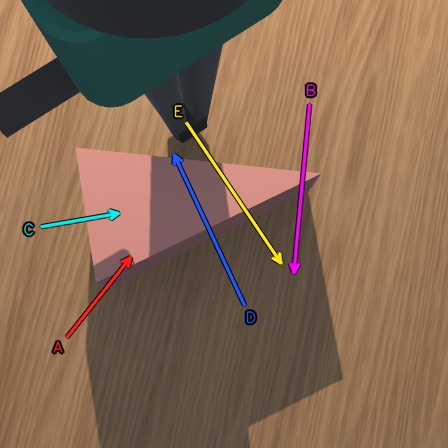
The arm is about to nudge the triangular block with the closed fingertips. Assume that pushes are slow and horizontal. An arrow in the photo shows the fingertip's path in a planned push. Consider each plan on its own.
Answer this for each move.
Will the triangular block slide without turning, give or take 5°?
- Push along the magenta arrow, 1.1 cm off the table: No.
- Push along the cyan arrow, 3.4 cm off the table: Yes.
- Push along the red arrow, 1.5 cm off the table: Yes.
